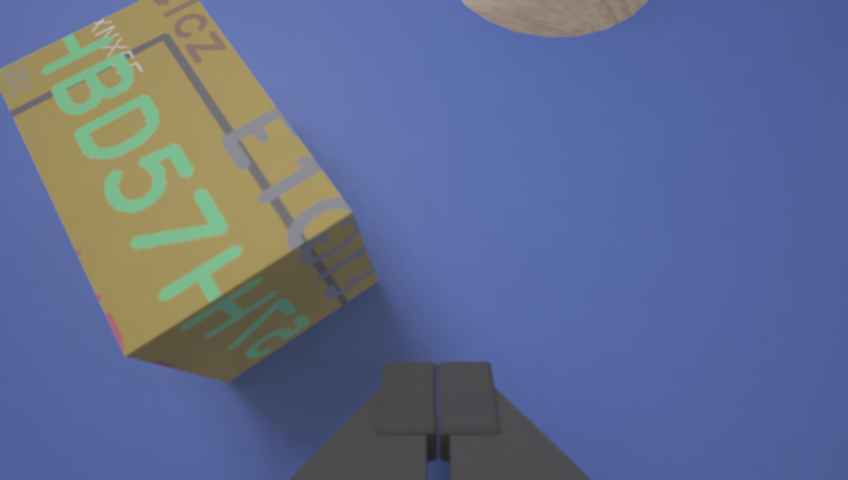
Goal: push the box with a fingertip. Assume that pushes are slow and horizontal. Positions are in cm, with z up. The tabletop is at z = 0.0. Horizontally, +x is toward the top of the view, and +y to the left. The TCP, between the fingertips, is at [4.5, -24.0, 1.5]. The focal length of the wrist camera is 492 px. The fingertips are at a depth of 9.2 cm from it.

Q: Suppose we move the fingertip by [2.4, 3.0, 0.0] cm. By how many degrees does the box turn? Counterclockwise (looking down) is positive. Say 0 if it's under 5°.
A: 0
